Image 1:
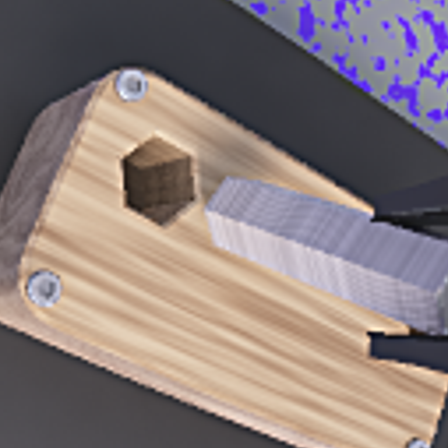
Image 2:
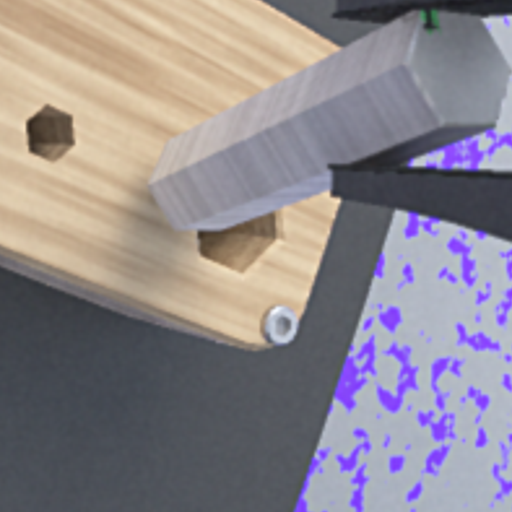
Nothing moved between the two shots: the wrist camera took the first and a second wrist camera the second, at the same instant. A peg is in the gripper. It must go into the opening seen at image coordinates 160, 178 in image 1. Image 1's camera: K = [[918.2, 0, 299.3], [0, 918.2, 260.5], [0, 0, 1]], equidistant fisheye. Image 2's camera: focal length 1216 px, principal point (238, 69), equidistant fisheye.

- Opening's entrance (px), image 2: (239, 221)
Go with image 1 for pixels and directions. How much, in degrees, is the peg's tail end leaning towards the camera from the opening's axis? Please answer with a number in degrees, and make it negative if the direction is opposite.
0
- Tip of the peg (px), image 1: (236, 212)
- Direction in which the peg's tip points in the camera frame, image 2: [-0.50, 0.29, 0.82]
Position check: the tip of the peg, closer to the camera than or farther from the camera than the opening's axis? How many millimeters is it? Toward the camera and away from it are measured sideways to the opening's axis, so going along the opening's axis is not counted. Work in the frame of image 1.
Farther, 11 mm
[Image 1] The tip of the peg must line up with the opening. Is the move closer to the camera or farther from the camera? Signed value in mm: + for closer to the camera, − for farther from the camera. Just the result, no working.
11
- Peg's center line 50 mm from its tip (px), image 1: (420, 276)
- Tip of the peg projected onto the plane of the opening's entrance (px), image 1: (219, 214)
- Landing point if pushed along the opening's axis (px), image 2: (169, 184)
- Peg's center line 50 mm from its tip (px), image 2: (400, 93)
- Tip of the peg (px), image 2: (192, 186)
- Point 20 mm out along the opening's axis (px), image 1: (212, 166)
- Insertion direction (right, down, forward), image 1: [-0.57, 0.03, 0.82]
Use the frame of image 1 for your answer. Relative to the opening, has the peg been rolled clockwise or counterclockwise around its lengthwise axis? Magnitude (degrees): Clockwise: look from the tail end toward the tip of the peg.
Counterclockwise, 21°
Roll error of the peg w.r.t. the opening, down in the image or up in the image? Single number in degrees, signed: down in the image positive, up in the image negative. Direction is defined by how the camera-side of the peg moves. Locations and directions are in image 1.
21
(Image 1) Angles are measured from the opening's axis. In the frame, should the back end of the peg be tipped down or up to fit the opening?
up
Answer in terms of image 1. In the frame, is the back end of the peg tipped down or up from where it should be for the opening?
down
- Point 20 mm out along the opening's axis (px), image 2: (319, 231)
